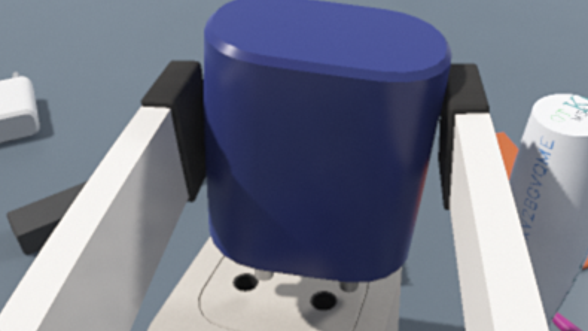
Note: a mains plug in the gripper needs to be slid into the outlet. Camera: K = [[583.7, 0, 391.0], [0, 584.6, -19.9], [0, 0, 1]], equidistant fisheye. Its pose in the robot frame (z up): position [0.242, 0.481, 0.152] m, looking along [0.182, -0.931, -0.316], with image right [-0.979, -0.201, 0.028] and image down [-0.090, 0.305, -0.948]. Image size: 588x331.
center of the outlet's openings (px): [283, 291]
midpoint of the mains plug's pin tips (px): [306, 281]
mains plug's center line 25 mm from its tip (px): [312, 201]
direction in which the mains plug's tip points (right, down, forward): [-0.14, 0.93, 0.34]
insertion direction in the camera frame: [-0.03, 0.95, 0.32]
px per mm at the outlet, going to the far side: 3.2
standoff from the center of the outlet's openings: 3.9 mm
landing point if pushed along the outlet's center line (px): [307, 292]
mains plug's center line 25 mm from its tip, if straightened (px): [299, 198]

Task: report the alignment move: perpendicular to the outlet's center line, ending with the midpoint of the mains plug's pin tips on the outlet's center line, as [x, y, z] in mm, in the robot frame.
[5.1, 1.4, 0.0]

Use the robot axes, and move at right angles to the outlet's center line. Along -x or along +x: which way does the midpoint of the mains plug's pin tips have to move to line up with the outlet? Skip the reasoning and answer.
+x

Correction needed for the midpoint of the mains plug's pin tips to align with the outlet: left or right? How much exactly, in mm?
5.3 mm left

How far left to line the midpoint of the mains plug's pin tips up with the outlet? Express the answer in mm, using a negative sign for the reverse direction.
+5.3

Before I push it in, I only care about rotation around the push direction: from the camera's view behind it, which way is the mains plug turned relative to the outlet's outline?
Counterclockwise

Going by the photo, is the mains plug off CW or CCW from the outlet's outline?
It's off 12° CCW.

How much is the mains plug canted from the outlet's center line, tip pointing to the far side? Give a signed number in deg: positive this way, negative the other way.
+3

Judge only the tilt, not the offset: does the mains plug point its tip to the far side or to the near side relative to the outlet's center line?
far side

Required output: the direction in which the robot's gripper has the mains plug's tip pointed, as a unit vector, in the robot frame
[0.11, 0.00, -0.99]

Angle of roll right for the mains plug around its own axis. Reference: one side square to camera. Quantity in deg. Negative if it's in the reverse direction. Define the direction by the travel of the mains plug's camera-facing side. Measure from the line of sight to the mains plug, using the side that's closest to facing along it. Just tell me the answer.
-3
